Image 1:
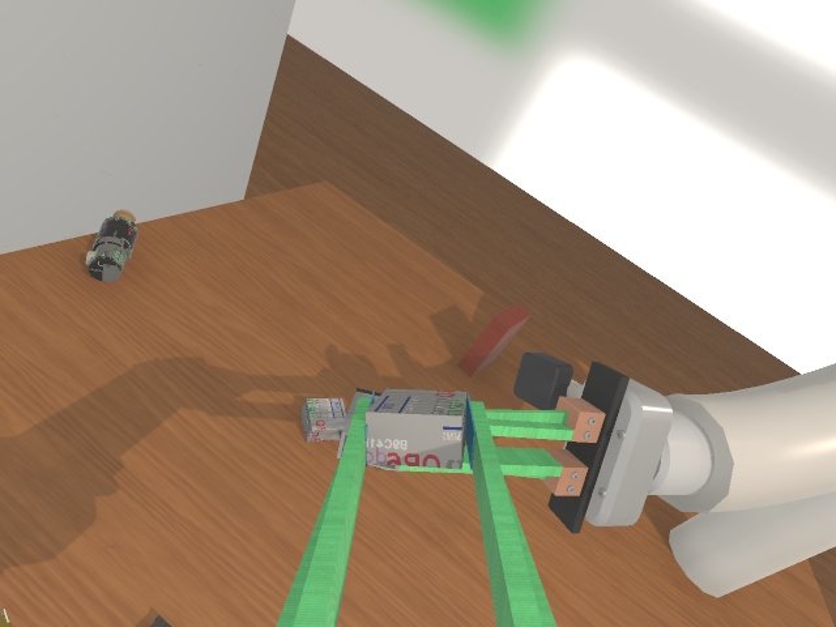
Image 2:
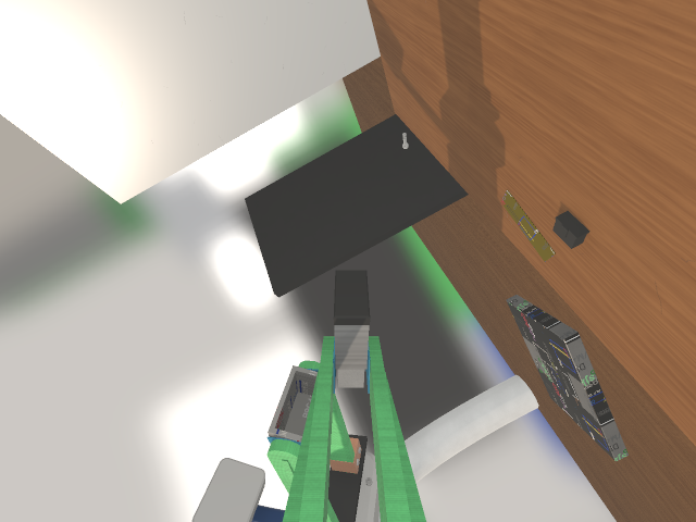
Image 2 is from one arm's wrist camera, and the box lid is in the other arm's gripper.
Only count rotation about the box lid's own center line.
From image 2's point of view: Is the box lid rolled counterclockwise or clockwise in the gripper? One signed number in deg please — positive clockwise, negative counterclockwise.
2

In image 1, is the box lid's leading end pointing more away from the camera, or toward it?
Away

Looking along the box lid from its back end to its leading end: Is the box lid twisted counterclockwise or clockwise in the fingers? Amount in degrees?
Counterclockwise, 2°
